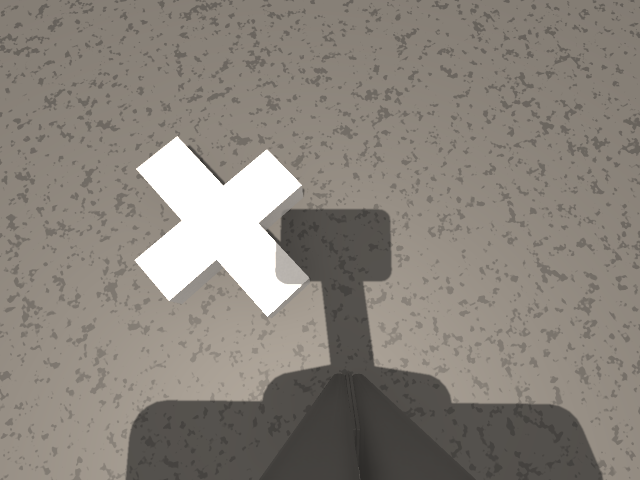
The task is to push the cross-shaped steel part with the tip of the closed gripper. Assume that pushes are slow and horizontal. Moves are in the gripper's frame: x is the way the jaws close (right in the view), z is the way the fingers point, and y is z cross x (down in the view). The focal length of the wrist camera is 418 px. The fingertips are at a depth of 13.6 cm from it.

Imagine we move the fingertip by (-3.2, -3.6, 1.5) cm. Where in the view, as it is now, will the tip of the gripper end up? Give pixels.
(256, 267)

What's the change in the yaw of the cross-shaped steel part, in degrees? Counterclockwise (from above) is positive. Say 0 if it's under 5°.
0

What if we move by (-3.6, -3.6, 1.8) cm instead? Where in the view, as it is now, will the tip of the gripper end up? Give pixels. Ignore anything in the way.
(244, 266)
